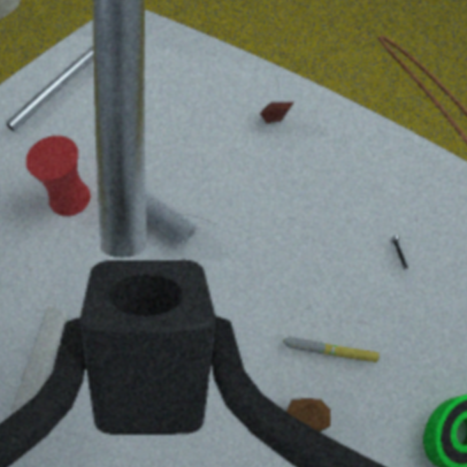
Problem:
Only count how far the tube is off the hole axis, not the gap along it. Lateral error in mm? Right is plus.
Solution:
-4.2 mm
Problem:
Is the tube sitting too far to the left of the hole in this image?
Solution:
Yes
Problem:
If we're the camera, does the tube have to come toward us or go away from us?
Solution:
toward us
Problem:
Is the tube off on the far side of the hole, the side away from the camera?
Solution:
Yes
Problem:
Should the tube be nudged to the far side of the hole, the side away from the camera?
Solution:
No
